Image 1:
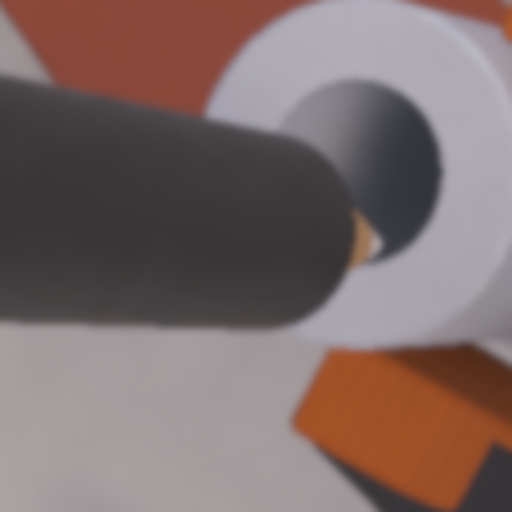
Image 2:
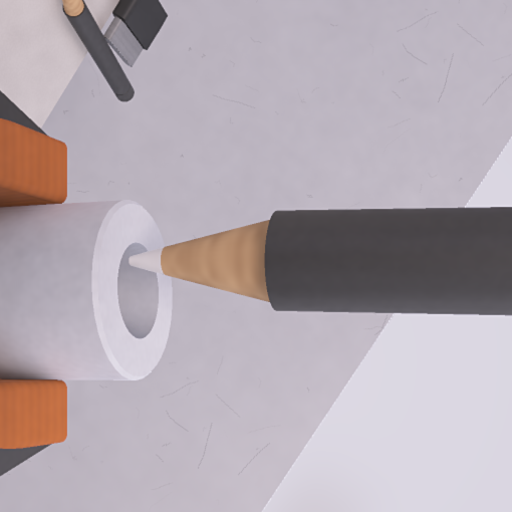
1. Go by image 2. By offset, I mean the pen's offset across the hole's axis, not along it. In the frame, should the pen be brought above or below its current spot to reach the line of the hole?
Below

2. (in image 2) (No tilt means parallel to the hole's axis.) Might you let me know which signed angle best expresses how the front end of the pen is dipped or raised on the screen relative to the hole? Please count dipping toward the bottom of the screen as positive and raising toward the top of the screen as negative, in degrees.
-2°

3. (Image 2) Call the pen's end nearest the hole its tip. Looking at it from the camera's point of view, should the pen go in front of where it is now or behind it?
behind

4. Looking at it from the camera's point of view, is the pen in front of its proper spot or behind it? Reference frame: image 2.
front
